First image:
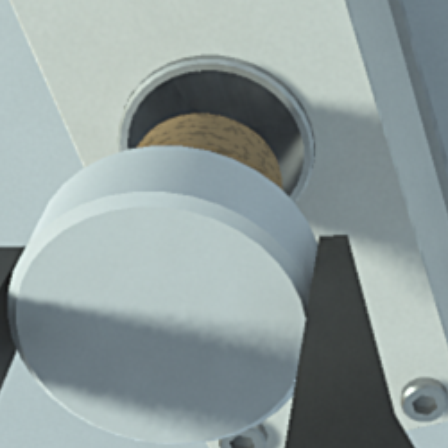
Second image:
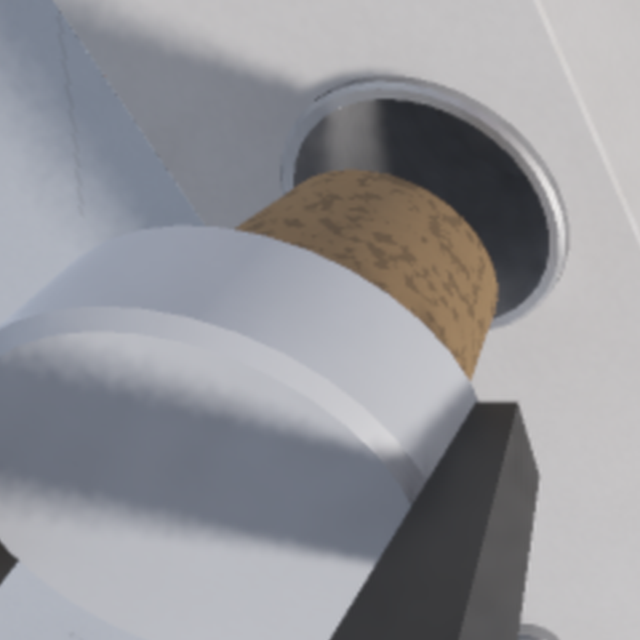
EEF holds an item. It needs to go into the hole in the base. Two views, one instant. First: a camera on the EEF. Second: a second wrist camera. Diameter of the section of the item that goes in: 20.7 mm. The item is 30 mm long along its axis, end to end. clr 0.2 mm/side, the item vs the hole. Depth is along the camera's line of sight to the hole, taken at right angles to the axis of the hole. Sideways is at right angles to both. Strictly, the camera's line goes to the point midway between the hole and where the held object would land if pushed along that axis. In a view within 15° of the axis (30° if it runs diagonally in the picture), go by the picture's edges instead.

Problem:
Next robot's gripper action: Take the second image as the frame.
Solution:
It's lined up and straight, so push it straight in.
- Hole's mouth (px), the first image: (216, 151)
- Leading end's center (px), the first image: (206, 182)
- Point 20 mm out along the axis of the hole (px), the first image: (192, 233)
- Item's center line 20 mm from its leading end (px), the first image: (180, 273)
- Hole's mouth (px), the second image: (423, 218)
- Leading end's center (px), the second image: (386, 270)
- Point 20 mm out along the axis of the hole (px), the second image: (326, 347)
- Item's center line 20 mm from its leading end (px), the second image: (275, 417)
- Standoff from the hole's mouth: 8 mm
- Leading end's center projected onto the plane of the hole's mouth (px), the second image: (424, 220)
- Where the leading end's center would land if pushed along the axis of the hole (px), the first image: (216, 149)
